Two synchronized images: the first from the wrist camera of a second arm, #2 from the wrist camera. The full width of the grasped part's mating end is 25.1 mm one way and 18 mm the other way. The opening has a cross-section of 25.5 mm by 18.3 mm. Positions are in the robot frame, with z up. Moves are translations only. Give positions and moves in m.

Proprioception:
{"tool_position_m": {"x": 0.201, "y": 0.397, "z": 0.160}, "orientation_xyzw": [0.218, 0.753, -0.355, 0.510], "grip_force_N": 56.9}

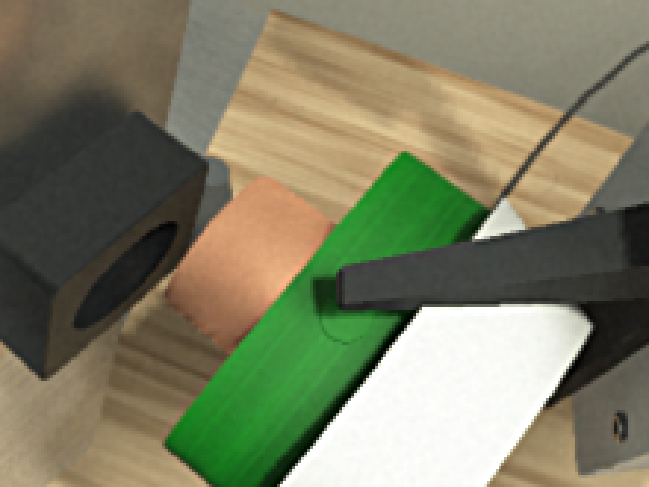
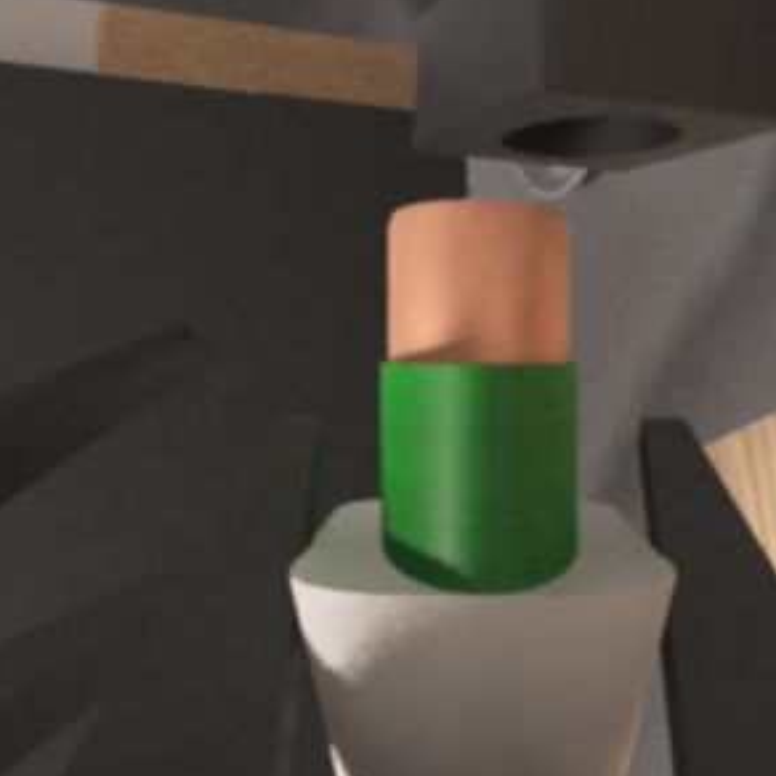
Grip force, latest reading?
56.9 N
